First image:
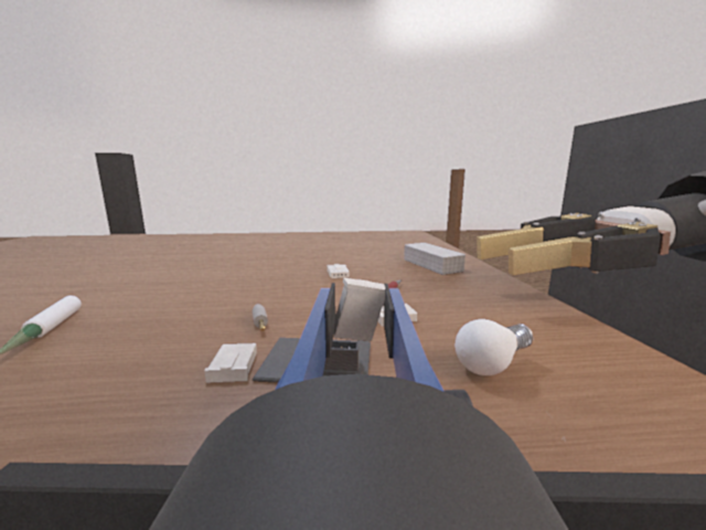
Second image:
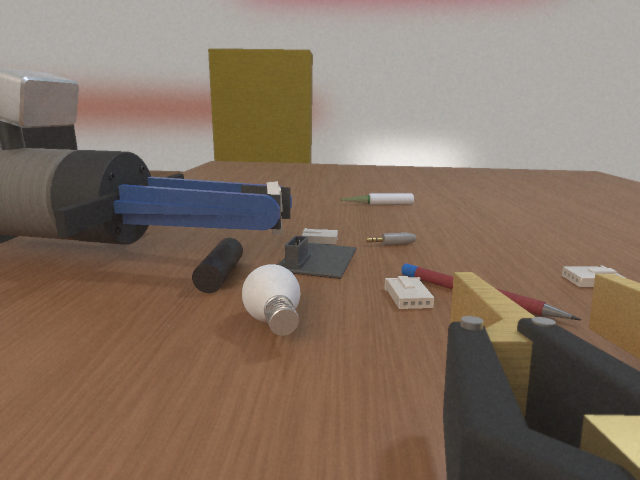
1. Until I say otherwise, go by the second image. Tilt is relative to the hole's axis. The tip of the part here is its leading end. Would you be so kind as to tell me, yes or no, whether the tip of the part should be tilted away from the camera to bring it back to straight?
No
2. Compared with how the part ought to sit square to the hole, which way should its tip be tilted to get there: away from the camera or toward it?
Toward it
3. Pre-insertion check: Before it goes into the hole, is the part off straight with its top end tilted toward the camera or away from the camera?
Its top end is tilted 15° toward the camera.
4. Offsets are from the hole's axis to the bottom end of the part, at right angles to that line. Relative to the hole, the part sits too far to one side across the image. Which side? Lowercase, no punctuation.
left
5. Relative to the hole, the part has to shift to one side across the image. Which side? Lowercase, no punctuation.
right
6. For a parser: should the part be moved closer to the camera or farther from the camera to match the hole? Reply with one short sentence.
It should be moved farther from the camera.
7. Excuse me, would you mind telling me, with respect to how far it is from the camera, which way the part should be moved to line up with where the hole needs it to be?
Farther from the camera
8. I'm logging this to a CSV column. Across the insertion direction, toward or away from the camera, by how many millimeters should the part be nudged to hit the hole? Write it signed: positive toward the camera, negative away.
-4.6
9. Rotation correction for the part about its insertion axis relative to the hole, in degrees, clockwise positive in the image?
+22
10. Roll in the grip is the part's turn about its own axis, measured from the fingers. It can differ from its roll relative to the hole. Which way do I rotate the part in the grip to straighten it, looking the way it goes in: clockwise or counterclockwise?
clockwise
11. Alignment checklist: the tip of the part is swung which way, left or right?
right
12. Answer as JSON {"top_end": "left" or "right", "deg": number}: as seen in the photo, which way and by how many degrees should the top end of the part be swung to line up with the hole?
{"top_end": "right", "deg": 4}
